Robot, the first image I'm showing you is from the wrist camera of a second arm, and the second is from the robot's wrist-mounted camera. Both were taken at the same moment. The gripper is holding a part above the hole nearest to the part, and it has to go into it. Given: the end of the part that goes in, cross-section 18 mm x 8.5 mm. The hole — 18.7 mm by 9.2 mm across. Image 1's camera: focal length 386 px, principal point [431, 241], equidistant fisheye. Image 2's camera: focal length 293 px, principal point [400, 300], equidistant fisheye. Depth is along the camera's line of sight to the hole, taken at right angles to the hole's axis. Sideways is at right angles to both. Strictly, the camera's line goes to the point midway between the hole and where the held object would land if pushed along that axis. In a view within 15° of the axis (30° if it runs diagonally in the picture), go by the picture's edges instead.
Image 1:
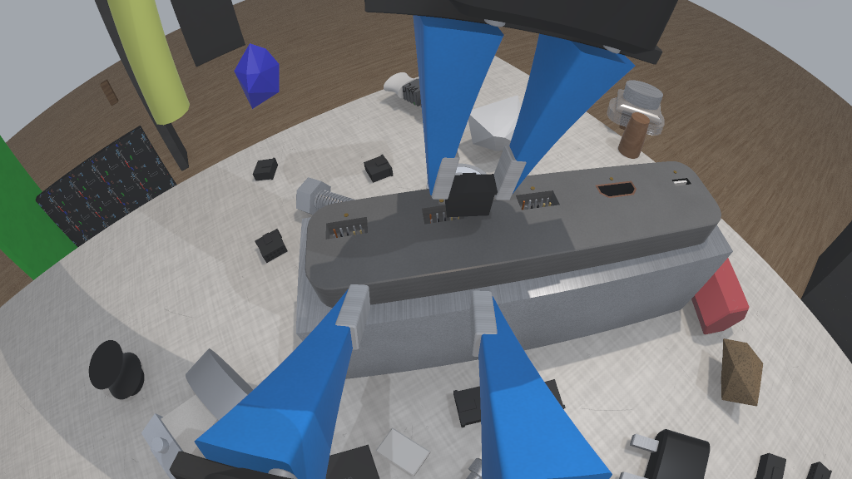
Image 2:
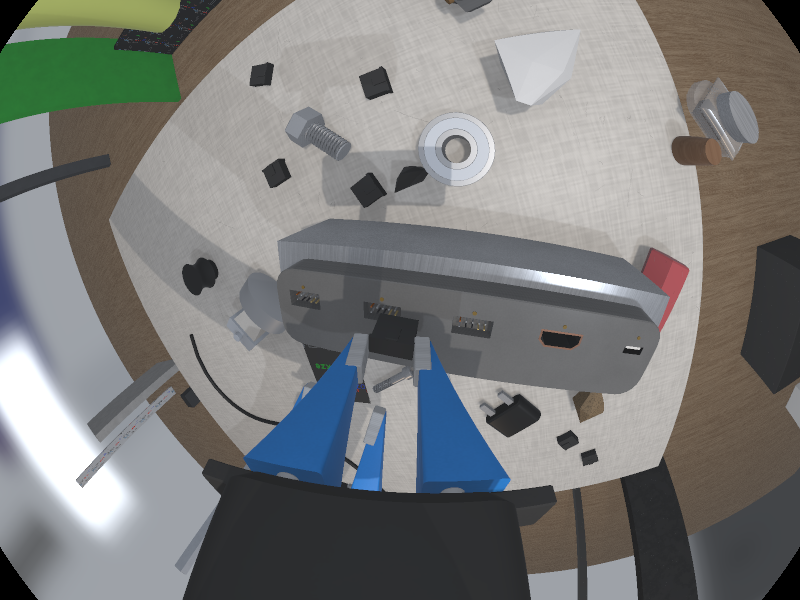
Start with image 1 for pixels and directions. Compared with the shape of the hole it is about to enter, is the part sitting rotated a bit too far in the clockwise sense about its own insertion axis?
Yes
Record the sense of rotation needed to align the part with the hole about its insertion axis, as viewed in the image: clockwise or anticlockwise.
anticlockwise
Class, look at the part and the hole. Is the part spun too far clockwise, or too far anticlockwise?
clockwise
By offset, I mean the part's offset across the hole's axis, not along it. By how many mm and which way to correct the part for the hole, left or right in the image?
10 mm left
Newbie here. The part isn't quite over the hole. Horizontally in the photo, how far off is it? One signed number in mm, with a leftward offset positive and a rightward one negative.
-10 mm
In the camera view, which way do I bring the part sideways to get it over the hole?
To the left
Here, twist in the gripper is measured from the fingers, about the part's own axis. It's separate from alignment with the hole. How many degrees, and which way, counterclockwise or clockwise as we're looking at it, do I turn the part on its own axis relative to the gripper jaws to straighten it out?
3 degrees counterclockwise
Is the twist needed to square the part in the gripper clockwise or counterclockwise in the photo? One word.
counterclockwise
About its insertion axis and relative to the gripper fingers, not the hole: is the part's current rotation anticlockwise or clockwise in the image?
clockwise
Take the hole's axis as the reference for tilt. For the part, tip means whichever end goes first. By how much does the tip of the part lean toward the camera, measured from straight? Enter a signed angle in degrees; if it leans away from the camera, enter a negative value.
-7°
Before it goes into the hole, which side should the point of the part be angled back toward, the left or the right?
It should be angled back toward the right.
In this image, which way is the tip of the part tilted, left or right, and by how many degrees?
Left, 5 degrees
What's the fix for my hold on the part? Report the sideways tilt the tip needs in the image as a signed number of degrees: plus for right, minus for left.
5°
